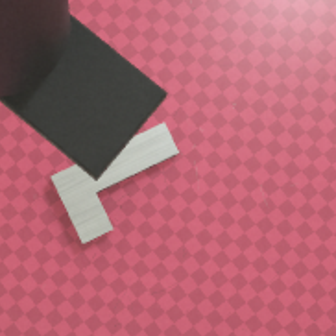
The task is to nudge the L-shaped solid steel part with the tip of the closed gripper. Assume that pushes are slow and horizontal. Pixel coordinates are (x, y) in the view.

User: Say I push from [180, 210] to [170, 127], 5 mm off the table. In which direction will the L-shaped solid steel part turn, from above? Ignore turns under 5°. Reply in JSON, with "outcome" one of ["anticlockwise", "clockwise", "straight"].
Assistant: {"outcome": "anticlockwise"}
